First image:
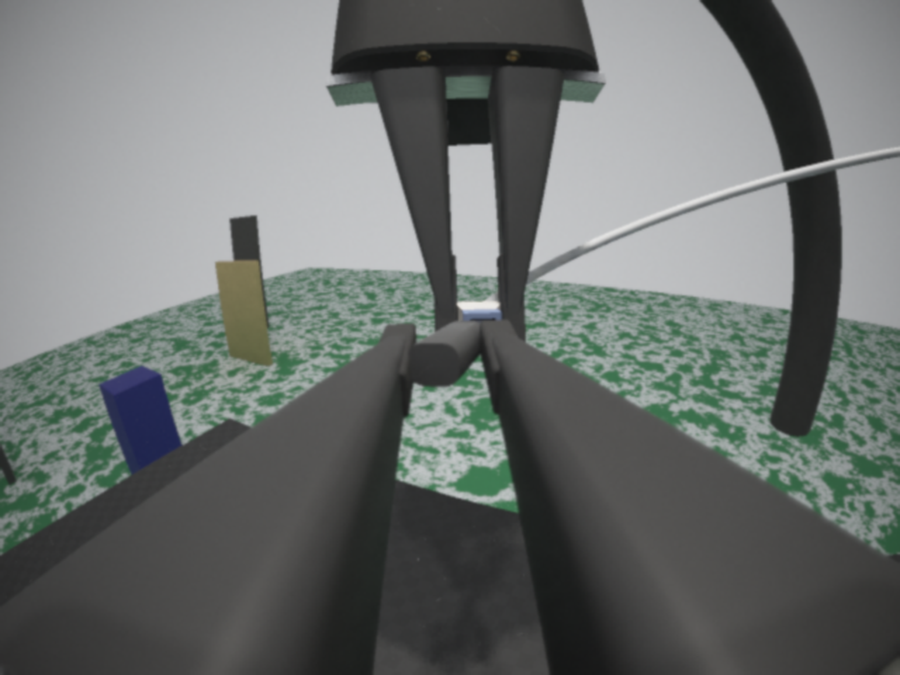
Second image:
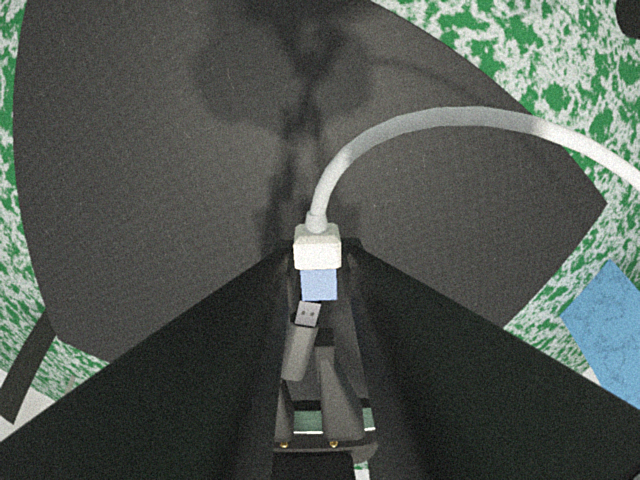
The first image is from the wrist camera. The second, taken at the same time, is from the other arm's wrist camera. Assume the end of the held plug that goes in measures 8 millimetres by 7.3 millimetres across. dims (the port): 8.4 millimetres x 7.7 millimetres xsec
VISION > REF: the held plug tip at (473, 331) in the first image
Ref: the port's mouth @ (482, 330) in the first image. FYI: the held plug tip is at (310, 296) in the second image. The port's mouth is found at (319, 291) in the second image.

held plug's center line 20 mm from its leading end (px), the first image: (460, 342)
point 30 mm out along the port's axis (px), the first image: (493, 347)
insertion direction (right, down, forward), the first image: [-0.01, -0.17, 0.99]
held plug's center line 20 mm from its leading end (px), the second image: (301, 333)
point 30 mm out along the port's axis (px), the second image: (321, 346)
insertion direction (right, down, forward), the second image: [-0.03, -0.90, -0.44]
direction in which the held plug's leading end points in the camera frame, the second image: [0.21, -0.88, -0.41]
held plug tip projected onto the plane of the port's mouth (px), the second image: (310, 291)
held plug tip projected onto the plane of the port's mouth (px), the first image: (472, 330)
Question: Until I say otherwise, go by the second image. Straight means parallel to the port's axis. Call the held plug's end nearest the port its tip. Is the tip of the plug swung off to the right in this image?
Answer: Yes.
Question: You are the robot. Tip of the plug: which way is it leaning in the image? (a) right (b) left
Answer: a
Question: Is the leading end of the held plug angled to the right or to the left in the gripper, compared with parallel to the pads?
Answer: right
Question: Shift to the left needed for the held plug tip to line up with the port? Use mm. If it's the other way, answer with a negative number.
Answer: -3.3
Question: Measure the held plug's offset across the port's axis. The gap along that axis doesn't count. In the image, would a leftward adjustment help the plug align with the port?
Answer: No
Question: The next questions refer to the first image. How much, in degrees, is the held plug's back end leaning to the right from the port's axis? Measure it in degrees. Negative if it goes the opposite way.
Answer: -14
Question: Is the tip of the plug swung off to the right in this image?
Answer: Yes.
